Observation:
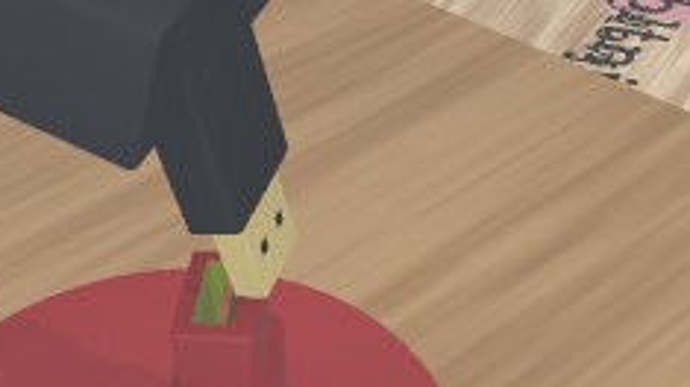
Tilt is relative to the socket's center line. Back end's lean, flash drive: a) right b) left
b
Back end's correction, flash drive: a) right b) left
a
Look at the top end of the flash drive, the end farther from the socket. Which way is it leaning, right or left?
Left
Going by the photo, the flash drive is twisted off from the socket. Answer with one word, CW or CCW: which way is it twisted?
CW
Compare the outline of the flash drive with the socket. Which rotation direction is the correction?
Counterclockwise
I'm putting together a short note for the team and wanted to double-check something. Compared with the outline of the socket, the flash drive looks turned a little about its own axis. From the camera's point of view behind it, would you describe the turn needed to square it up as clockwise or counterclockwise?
Counterclockwise
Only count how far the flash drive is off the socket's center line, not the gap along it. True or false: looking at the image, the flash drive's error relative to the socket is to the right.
True
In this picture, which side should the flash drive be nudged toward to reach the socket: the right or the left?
It should be nudged toward the left.
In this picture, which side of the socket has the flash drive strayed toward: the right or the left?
It has strayed toward the right.
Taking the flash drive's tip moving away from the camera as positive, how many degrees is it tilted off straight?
-2°
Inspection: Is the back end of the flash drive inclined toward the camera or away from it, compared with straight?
The back end is inclined 2° away from the camera.
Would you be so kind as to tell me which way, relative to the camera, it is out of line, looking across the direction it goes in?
Away from the camera
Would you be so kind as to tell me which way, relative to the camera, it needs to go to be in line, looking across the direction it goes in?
Toward the camera
